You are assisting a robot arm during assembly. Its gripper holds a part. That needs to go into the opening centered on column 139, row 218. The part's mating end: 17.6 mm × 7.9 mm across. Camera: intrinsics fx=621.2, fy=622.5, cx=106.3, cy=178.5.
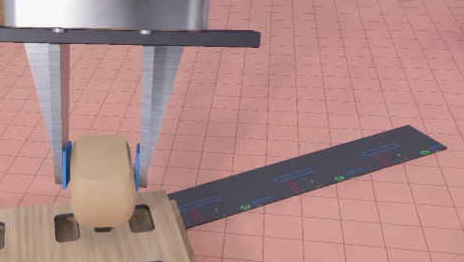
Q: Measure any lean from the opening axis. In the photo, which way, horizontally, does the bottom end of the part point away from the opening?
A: Left
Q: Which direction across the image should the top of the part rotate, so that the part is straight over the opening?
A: Left
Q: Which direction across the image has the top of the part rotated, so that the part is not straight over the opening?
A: Right
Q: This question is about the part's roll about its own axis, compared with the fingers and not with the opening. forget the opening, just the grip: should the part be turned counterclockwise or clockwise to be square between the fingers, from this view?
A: clockwise
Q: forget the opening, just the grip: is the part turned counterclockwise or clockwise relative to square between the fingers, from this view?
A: counterclockwise
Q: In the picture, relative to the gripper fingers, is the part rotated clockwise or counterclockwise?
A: It's rotated counterclockwise.
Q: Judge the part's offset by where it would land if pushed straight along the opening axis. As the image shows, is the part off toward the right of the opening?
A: No
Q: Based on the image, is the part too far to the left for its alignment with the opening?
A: Yes
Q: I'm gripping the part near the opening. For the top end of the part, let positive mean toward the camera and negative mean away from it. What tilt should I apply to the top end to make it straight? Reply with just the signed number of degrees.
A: -12
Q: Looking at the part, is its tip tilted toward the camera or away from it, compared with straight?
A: away
